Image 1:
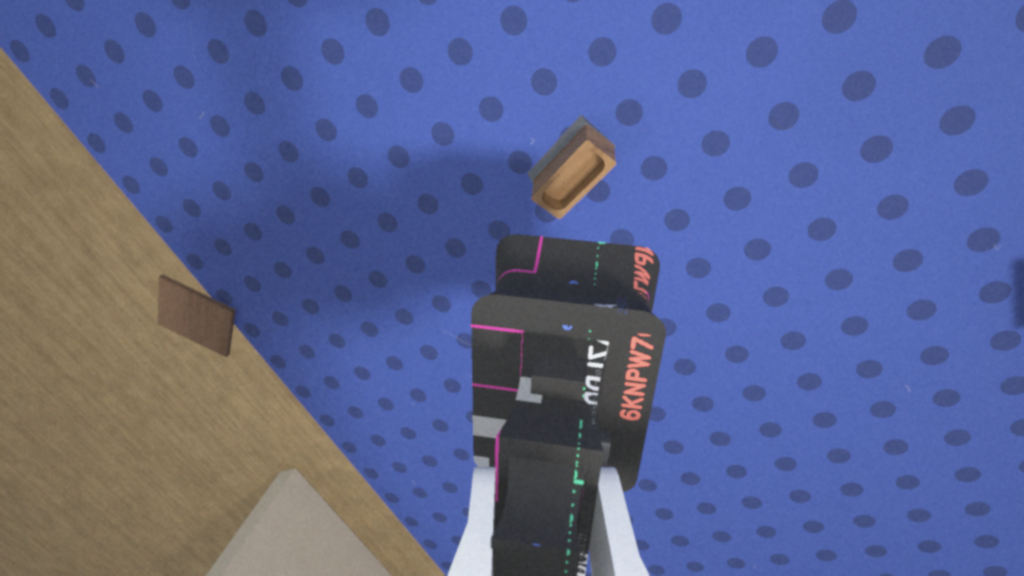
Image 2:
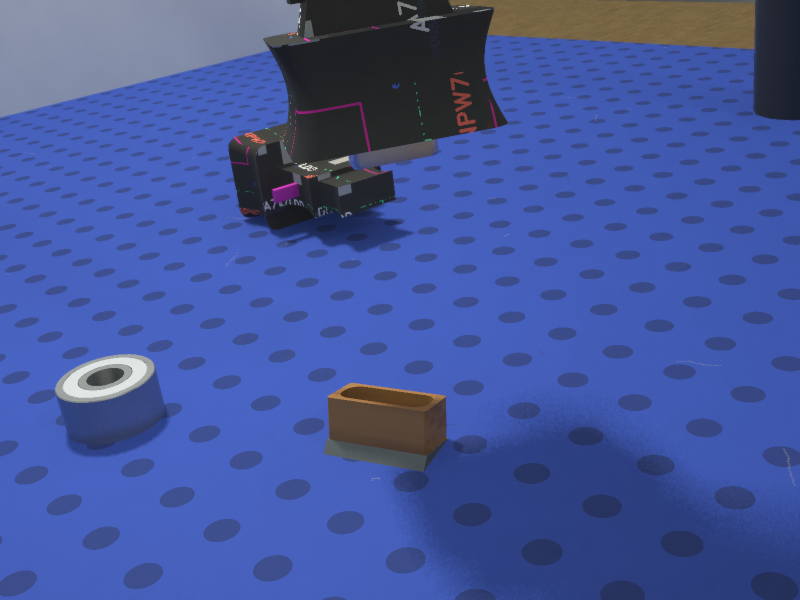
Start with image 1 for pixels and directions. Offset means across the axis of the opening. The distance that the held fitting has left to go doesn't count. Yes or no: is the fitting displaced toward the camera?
No
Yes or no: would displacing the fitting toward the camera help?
Yes
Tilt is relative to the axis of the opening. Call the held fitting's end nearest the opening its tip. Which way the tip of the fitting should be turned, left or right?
It should be turned to the left.
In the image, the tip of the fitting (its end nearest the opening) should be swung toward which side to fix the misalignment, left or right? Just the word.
left
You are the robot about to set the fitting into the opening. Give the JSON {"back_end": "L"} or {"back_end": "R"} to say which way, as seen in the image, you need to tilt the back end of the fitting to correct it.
{"back_end": "R"}
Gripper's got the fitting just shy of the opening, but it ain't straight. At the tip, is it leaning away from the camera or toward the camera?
Away
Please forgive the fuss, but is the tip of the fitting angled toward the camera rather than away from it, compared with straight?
No
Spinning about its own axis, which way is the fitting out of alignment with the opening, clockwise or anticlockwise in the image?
It's out anticlockwise.
